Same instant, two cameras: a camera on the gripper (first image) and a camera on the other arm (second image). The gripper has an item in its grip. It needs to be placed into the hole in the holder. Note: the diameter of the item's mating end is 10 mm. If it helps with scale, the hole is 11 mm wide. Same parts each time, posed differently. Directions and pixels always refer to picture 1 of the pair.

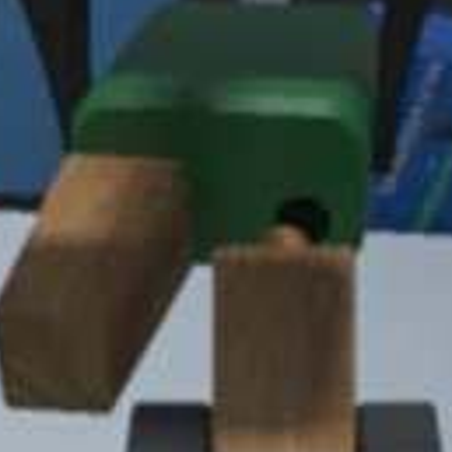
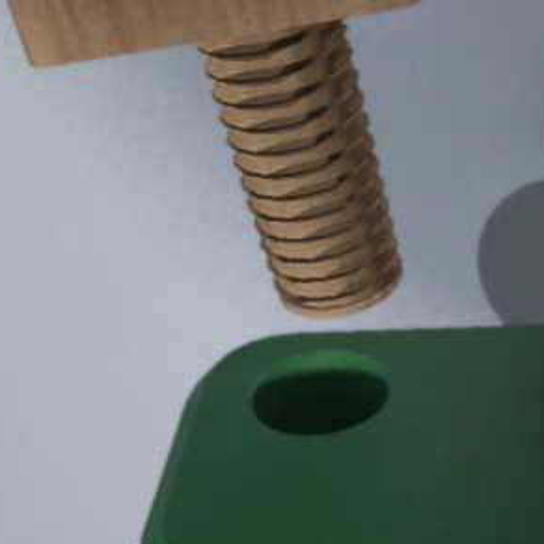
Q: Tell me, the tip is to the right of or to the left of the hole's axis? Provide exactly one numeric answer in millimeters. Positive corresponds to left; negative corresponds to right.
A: 2
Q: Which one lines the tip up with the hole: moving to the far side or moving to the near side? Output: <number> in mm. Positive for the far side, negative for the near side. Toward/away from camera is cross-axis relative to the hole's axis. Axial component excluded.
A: -2
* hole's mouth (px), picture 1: (302,224)

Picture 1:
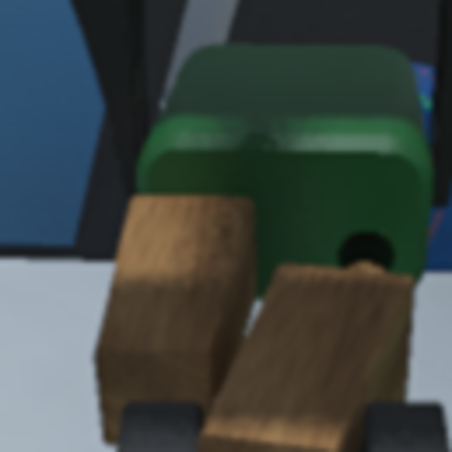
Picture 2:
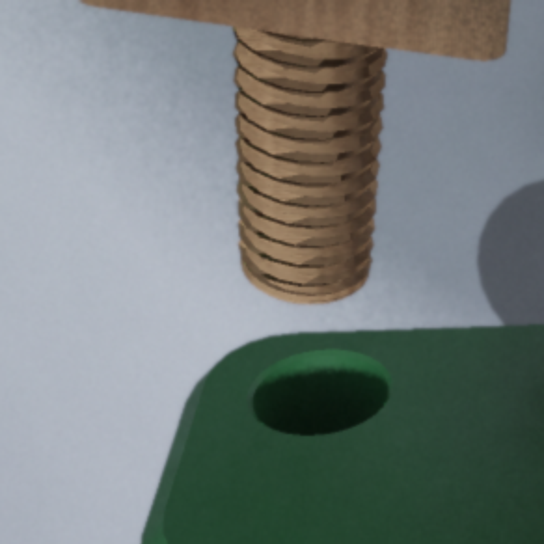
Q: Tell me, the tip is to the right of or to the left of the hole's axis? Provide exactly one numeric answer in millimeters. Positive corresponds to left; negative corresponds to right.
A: 0
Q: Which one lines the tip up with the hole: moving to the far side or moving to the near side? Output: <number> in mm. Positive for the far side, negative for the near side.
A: -2
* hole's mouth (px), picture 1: (366,258)

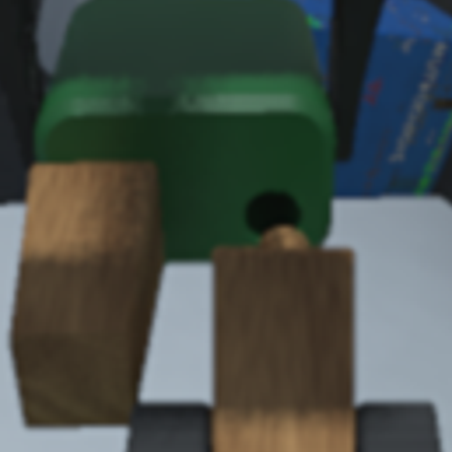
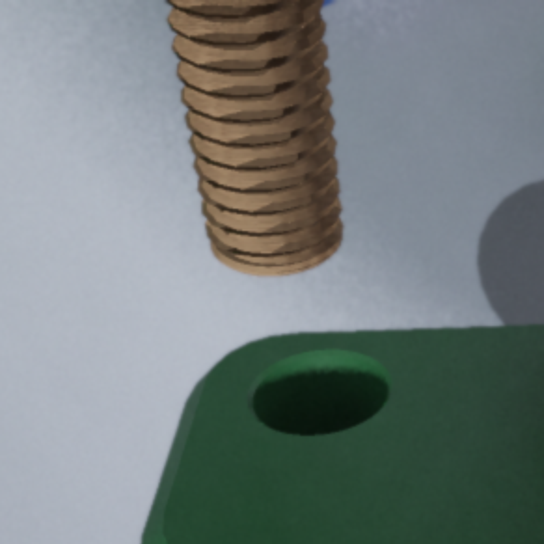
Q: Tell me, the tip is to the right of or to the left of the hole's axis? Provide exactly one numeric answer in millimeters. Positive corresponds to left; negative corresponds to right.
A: -1
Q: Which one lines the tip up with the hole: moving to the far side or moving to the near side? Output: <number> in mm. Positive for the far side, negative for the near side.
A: -1
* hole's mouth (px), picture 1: (272,217)
